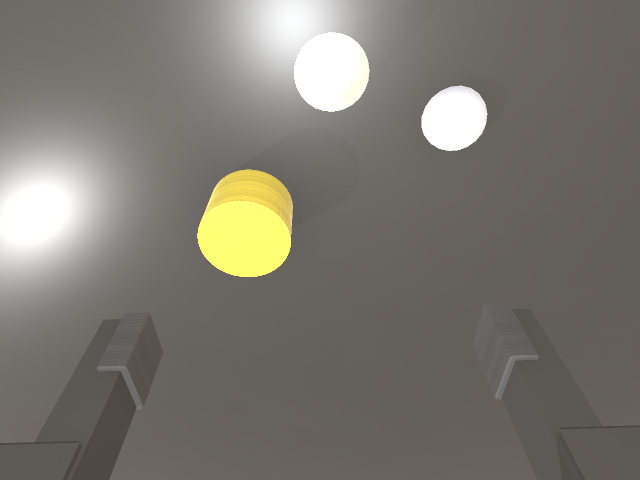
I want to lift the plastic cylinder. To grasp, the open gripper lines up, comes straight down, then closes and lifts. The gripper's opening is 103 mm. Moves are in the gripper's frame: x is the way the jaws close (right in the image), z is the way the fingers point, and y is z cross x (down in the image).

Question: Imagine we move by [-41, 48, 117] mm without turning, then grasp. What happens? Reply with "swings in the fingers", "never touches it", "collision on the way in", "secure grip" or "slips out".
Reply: secure grip

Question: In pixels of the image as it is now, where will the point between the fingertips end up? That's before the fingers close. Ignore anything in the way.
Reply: [248, 245]
